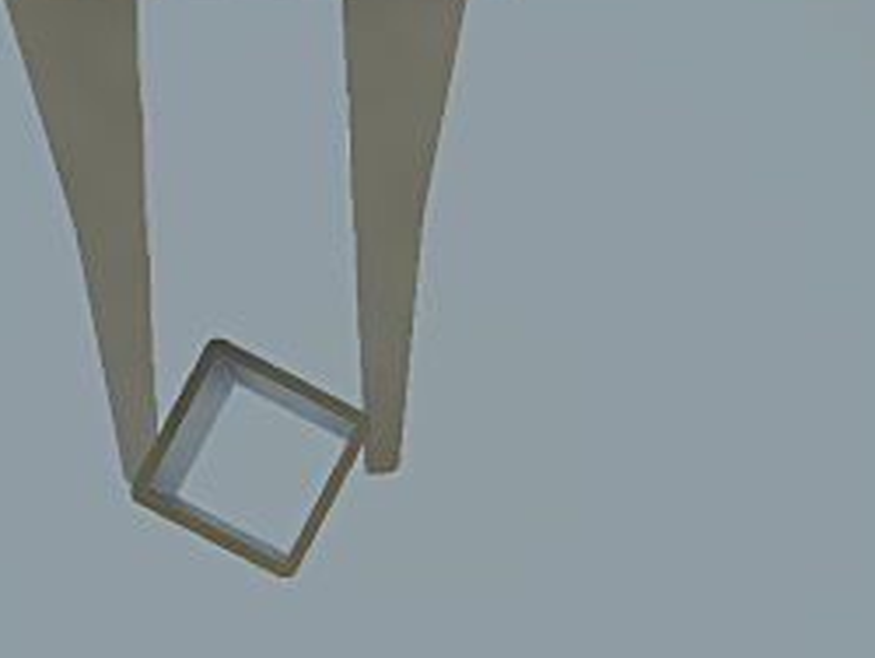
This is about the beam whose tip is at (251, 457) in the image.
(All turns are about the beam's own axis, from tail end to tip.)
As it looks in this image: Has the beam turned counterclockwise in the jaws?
No
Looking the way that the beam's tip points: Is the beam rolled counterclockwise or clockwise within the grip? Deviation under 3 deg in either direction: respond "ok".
Counterclockwise
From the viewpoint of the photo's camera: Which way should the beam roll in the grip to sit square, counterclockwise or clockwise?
Counterclockwise
